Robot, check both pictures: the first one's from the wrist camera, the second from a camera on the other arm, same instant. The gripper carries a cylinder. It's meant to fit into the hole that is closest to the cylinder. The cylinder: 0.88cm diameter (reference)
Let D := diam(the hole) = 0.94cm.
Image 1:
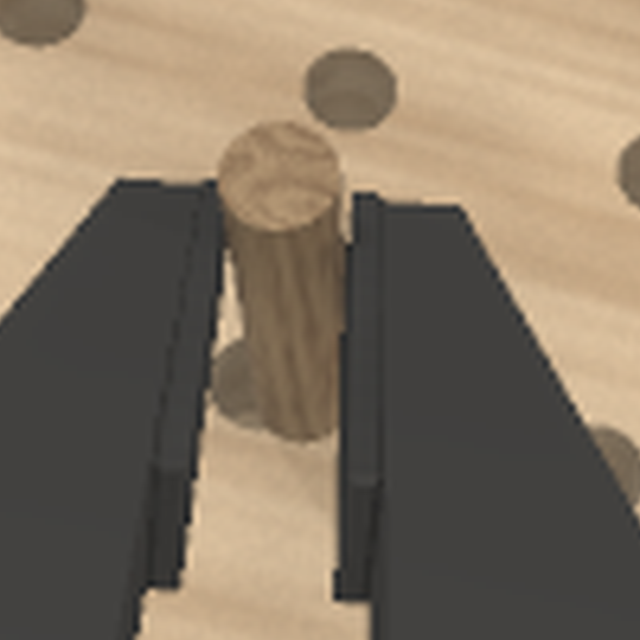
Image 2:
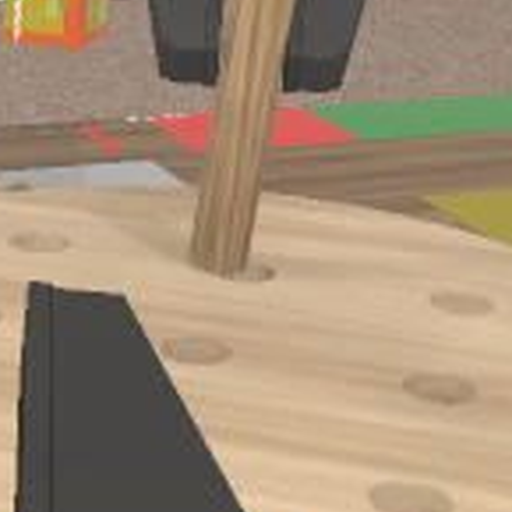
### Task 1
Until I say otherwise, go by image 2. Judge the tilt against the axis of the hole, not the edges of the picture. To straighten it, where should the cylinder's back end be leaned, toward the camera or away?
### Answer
It should be leaned away from the camera.
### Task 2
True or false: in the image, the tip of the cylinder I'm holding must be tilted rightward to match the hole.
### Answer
True
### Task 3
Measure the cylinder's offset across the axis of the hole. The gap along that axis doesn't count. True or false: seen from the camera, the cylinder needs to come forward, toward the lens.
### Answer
True
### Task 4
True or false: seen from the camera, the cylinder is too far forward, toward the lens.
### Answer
False
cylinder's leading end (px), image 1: [303, 397]
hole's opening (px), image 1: [260, 381]
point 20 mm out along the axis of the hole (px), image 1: [265, 295]
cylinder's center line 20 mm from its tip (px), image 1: [293, 305]
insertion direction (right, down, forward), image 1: [-0.11, 0.41, 0.90]
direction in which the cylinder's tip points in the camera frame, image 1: [-0.02, 0.44, 0.90]
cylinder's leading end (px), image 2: [217, 262]
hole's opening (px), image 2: [244, 271]
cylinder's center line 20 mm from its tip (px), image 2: [239, 134]
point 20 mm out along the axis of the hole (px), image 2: [255, 140]
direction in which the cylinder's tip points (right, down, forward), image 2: [-0.13, 0.90, 0.41]
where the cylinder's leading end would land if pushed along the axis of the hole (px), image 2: [217, 266]
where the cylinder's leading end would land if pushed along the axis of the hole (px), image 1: [303, 400]
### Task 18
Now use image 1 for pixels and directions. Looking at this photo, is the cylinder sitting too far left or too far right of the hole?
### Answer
It's sitting too far right.
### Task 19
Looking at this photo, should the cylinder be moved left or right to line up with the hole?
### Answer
It should be moved left.
